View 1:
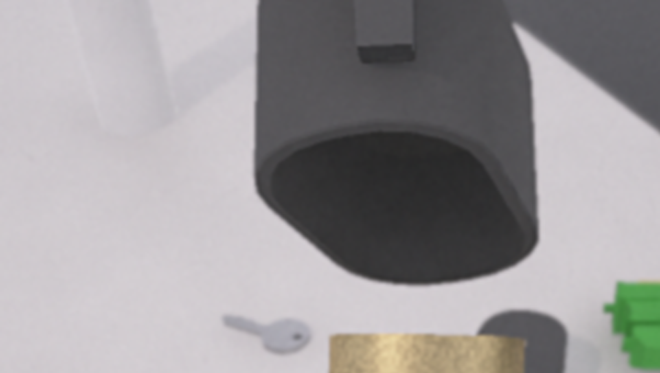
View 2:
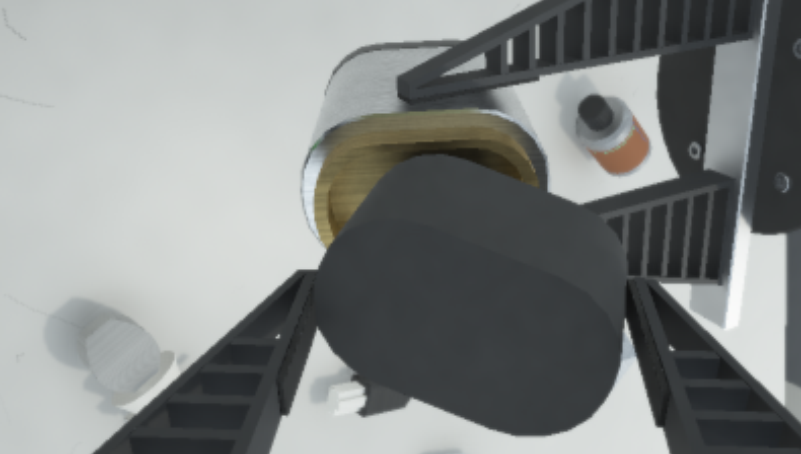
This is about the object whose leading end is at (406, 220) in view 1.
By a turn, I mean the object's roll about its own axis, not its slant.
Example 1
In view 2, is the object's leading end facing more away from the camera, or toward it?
Away

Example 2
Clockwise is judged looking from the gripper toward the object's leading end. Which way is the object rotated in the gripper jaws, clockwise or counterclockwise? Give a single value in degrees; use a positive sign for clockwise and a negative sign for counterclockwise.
17

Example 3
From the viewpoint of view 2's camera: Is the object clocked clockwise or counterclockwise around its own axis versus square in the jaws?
Clockwise
